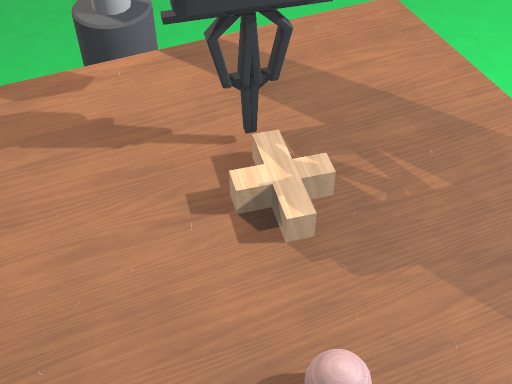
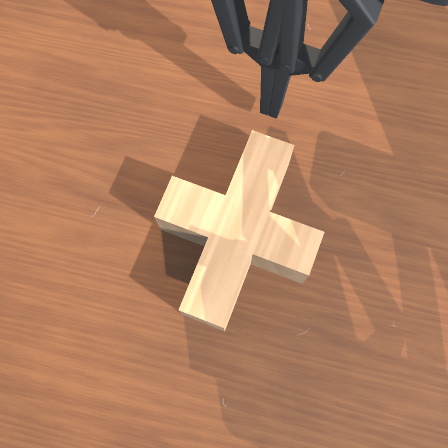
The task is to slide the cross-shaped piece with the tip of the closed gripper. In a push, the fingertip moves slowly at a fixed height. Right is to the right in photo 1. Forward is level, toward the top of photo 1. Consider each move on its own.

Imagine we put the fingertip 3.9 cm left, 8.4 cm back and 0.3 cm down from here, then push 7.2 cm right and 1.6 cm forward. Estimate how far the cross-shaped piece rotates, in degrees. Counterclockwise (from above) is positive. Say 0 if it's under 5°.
0

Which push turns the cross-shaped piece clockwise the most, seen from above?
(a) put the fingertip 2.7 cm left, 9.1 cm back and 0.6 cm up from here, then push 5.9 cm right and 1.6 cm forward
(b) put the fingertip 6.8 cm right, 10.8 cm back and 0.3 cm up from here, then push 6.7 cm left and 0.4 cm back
(b)

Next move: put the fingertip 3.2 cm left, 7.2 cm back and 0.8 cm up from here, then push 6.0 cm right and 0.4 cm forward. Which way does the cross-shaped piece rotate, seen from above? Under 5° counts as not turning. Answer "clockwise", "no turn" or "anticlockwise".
no turn

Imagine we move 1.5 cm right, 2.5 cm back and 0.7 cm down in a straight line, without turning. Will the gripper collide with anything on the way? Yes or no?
Yes

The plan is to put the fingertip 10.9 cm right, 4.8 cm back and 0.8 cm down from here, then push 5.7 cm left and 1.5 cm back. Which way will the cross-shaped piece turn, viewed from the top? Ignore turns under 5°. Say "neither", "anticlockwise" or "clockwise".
neither

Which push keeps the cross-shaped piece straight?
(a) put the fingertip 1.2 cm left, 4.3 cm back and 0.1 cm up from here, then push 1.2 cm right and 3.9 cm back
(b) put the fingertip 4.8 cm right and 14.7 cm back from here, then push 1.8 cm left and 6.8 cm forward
(b)

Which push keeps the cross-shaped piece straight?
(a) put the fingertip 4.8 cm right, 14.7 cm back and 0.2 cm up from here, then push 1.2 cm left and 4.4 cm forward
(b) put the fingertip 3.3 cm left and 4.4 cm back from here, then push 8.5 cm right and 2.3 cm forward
(a)

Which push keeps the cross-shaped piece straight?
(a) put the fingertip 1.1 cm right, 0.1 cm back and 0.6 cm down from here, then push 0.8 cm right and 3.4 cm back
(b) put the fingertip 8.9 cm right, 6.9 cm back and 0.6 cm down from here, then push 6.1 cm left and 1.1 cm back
(a)

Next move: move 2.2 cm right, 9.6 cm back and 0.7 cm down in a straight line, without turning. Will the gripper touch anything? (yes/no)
yes

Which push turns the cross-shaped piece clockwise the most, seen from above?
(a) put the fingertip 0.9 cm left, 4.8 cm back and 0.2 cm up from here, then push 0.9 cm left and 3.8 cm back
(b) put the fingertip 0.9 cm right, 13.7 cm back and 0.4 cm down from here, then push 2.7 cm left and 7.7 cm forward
(b)
